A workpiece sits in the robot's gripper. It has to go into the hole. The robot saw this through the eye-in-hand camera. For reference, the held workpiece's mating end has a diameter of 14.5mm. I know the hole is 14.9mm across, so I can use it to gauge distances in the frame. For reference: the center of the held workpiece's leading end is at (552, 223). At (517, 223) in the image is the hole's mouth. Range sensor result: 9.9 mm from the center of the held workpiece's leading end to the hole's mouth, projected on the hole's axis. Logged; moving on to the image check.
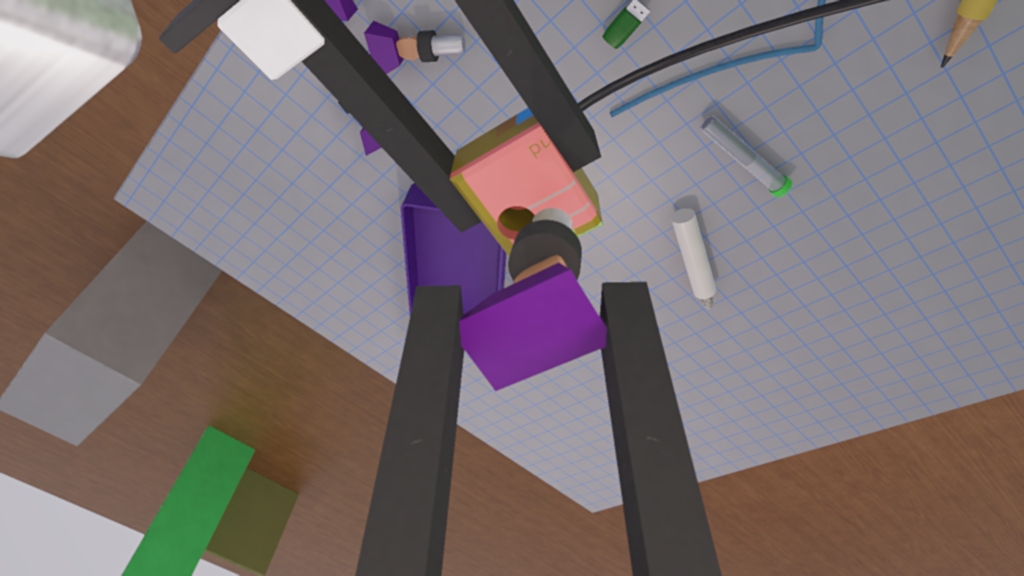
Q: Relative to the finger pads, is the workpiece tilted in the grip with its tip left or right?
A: right

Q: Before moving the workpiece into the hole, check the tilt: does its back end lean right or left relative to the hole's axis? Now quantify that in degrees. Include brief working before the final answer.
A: Tip at (552, 223)
50 mm back along its center line: (538, 294)
If it were straight, that would be at (556, 314)
The difference has a component of 18.6 px left
At about 3.5 px/mm, that's 18.6 / 3.5 = 5.3 mm
Its back end leans asin(5.3 / 50) = 6° that way, so its tip points right
So: left, 6 degrees

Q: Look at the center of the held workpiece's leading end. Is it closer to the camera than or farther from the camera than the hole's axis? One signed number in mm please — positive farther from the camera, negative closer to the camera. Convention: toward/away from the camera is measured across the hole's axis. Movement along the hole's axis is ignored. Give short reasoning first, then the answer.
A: Tip at (552, 223), hole at (517, 223)
Gap along the axis ≈ 9.9 mm
Pushed straight in, it lands at (552, 208)
Its miss has a component of 14.5 px closer to the camera
Scale that way ≈ 2.34 px/mm
Offset = 14.5 / 2.34 = 6.2 mm
So: -6.2

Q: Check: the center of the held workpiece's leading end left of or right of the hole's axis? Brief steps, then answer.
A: Tip at (552, 223), hole at (517, 223)
Gap along the axis ≈ 9.9 mm
Pushed straight in, it lands at (552, 208)
Its miss has a component of 35.2 px right
Scale that way ≈ 2.72 px/mm
Offset = 35.2 / 2.72 = 12.9 mm
So: right

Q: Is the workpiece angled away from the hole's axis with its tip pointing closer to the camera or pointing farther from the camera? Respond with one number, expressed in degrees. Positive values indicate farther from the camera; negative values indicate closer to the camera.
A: 8

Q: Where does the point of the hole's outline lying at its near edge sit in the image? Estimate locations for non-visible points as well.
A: (516, 205)

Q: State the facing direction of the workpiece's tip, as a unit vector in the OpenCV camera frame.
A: [0.14, -0.50, 0.86]

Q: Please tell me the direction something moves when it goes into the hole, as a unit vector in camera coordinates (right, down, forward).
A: [0.03, -0.61, 0.79]
